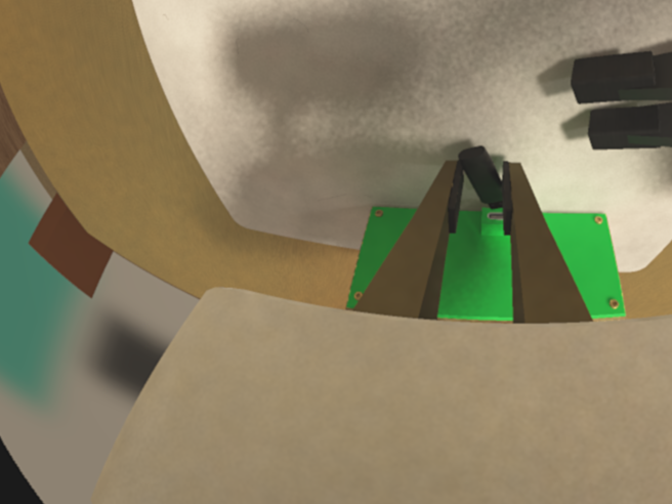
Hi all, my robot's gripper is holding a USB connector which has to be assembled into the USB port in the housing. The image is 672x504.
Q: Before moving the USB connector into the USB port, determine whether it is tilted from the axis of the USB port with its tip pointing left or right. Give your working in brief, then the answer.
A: Tip at [498, 206]
30 mm back along its center line: [475, 160]
If it were straight, that would be at [502, 159]
The difference has a component of 26.8 px left
At about 2.57 px/mm, that's 26.8 / 2.57 = 10.4 mm
Its tail end leans asin(10.4 / 30) = 20° that way, so its tip points right
=> right
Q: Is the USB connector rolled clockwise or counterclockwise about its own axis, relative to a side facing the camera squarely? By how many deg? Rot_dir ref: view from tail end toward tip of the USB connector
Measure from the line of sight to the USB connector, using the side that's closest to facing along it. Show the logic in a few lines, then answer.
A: Across its tip, its midline runs from [490, 208] to [507, 204]
Square to the camera, that would run from [490, 210] to [507, 202]
So it's rolled about 21° clockwise
=> clockwise, 21°
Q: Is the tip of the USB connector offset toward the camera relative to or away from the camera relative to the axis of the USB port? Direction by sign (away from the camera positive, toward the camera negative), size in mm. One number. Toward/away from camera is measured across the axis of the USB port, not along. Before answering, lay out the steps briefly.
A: Tip at [498, 206], USB port at [497, 216]
Gap along the axis ≈ 9.2 mm
Pushed straight in, it lands at [498, 218]
Its miss has a component of 2.5 px toward the camera
Scale that way ≈ 1.71 px/mm
Offset = 2.5 / 1.71 = 1.5 mm
=> -1.5
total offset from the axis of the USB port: 1.4 mm
